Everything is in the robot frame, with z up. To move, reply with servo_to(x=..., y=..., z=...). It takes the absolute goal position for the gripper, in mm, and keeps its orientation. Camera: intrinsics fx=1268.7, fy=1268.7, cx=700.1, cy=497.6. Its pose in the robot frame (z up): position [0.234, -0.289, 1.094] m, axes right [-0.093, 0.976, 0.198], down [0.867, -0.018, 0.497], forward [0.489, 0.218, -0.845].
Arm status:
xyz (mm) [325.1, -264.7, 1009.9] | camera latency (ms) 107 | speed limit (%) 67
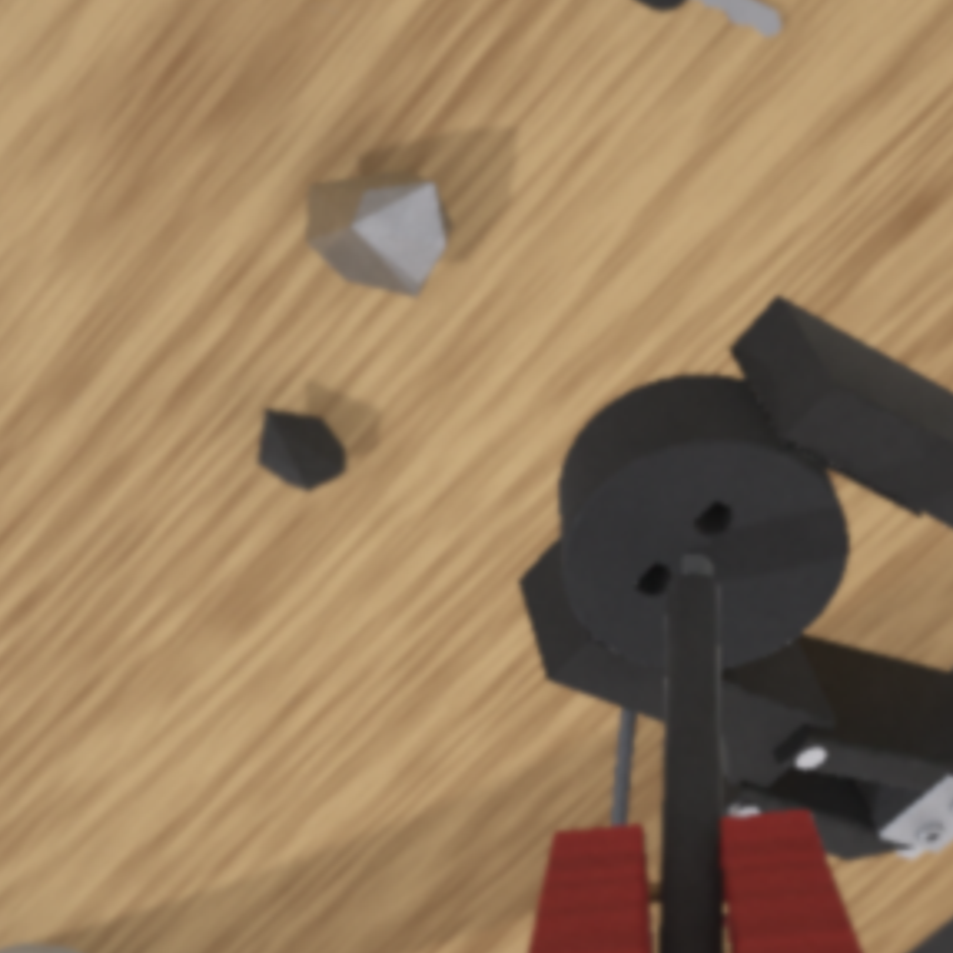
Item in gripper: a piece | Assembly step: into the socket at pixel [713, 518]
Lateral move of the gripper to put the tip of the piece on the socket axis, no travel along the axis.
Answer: servo_to(x=318.3, y=-263.0, z=1010.5)

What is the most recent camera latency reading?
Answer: 107 ms
